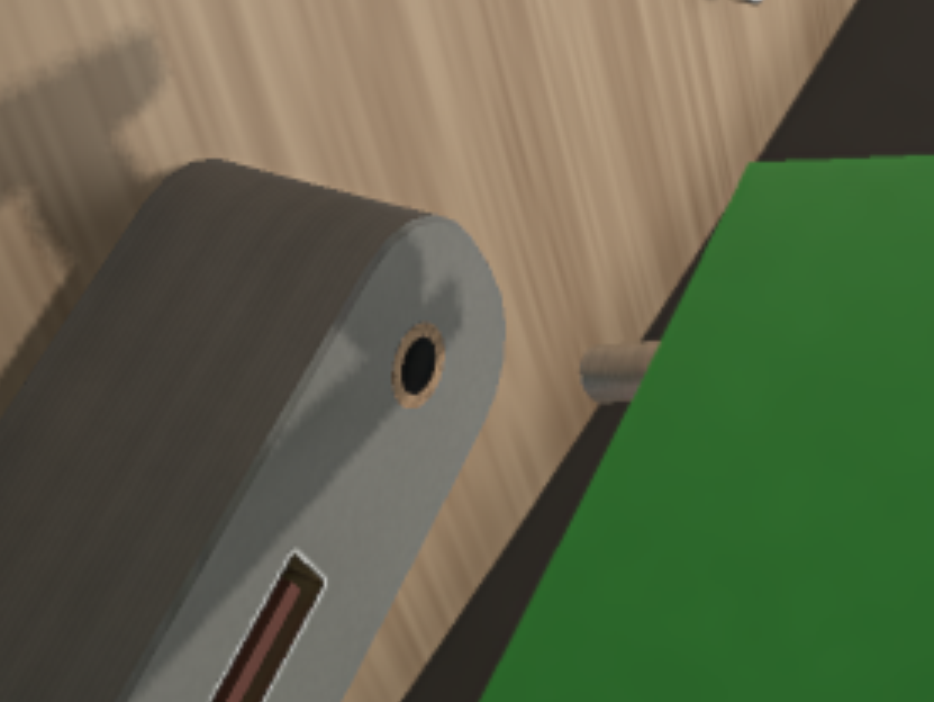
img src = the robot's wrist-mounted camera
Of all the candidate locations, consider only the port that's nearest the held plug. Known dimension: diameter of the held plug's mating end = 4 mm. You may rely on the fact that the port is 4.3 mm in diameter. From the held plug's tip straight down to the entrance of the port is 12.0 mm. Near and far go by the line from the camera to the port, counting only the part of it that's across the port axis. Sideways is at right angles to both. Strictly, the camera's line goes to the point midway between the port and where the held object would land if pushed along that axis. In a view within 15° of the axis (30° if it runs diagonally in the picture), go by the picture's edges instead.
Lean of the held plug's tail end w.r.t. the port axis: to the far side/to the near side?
Near side
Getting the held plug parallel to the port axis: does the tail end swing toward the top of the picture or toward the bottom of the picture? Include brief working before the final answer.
Tip at [591, 374]
10 mm back along its center line: [716, 366]
If it were straight, that would be at [726, 405]
The difference has a component of 35.3 px toward the top of the picture
At about 15.03 px/mm, that's 35.3 / 15.03 = 2.3 mm
Its tail end leans asin(2.3 / 10) = 13° that way, so its tip points toward the bottom of the picture
Answer: Down
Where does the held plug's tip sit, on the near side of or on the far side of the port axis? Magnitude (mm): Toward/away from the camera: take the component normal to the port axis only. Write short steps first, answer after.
Tip at [591, 374], port at [418, 365]
Gap along the axis ≈ 12.0 mm
Pushed straight in, it lands at [443, 335]
Its miss has a component of 16.8 px to the far side
Scale that way ≈ 7.68 px/mm
Offset = 16.8 / 7.68 = 2.2 mm
Answer: Far side, 2.2 mm
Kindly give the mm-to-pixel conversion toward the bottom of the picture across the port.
14.0
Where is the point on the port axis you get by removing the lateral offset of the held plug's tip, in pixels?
[568, 406]
